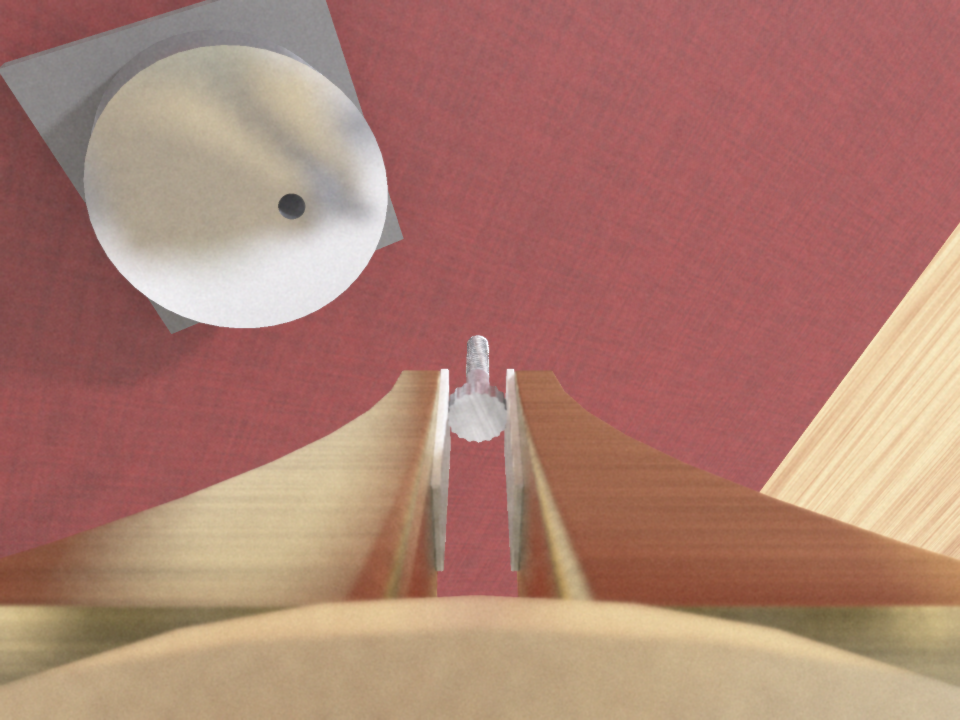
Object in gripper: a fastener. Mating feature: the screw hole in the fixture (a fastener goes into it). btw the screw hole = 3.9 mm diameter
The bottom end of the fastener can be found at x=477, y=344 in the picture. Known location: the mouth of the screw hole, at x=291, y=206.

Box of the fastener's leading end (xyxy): [466, 334, 488, 353]
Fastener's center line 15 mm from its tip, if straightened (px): x=528, y=405
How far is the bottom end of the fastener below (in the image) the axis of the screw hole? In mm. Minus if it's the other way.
13.3
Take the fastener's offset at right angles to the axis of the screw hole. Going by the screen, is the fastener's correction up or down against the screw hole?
The correction is up on the screen.
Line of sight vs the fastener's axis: 30.8 deg
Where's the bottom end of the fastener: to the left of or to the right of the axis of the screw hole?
Right
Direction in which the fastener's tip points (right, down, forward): [0.00, -0.54, 0.84]
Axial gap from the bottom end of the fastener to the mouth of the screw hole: 26.5 mm
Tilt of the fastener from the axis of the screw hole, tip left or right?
Right
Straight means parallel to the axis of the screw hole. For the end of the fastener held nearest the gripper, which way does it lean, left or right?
left
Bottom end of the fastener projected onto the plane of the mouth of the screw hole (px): x=414, y=267
